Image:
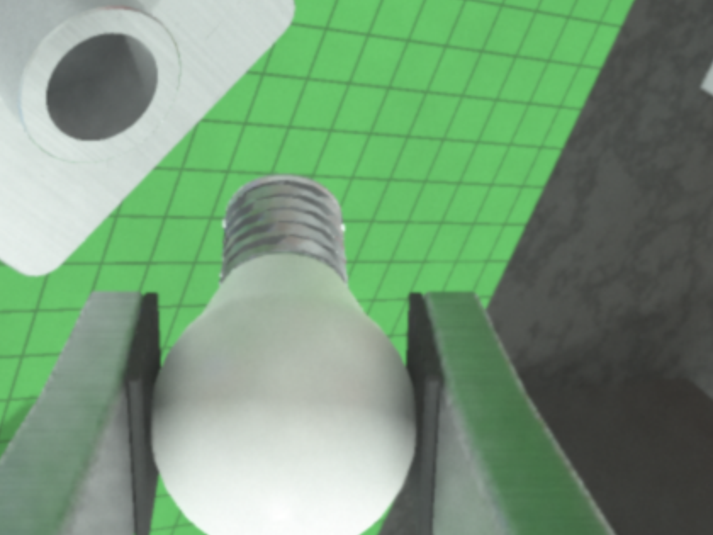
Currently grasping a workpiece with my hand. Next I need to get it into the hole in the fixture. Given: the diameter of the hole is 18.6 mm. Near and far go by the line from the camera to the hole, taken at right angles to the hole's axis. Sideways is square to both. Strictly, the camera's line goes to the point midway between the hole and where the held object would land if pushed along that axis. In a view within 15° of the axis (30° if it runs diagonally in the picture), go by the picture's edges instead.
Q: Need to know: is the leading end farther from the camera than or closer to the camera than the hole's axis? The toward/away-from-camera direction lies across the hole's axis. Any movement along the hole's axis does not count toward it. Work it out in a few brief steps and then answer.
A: Leading end at (283, 217), hole at (103, 88)
Gap along the axis ≈ 35.0 mm
Pushed straight in, it lands at (172, 101)
Its miss has a component of 56.8 px farther from the camera
Scale that way ≈ 5.07 px/mm
Offset = 56.8 / 5.07 = 11.2 mm
=> Farther
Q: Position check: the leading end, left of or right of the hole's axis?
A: Right
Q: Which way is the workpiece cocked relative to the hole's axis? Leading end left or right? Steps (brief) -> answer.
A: Leading end at (283, 217)
50 mm back along its center line: (283, 518)
If it were straight, that would be at (512, 453)
The difference has a component of 209.7 px left
At about 9.18 px/mm, that's 209.7 / 9.18 = 22.8 mm
Its back end leans asin(22.8 / 50) = 27° that way, so its leading end points right
=> Right
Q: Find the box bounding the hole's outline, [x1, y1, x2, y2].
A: [45, 32, 157, 141]
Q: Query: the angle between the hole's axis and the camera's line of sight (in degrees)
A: 37
